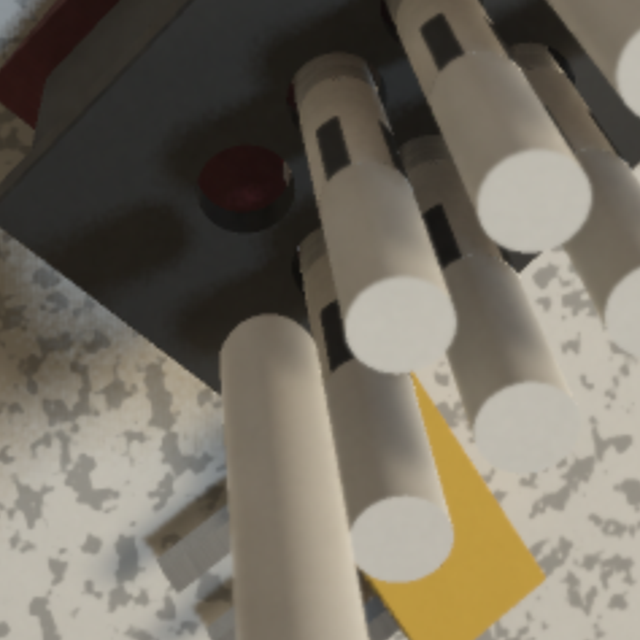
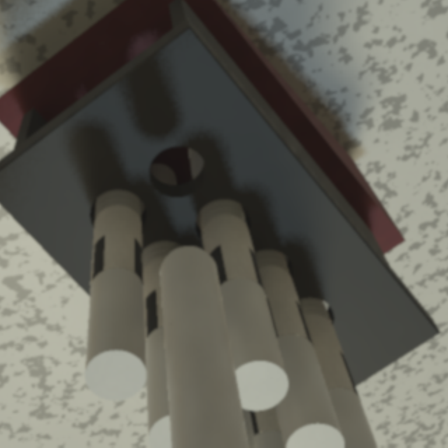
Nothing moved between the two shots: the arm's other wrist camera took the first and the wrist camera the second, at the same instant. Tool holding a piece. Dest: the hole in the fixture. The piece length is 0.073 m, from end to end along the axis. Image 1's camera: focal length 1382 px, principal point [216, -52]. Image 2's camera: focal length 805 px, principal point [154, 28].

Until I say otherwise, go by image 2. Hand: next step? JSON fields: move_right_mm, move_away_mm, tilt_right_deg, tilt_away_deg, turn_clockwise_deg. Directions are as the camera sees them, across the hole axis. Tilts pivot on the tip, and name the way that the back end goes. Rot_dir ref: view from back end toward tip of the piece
{"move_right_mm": 0.3, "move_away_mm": -0.3, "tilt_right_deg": 0, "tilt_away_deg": 0, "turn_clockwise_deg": 0}
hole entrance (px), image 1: [245, 189]
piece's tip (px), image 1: [267, 352]
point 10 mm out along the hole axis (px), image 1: [251, 238]
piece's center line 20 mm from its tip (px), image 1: [287, 520]
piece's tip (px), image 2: [187, 268]
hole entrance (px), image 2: [177, 172]
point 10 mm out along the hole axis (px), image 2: [181, 201]
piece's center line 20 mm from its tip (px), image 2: [200, 366]
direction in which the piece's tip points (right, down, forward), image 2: [-0.03, -0.31, 0.95]
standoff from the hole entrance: 28 mm
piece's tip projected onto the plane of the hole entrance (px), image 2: [175, 173]
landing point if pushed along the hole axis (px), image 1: [249, 191]
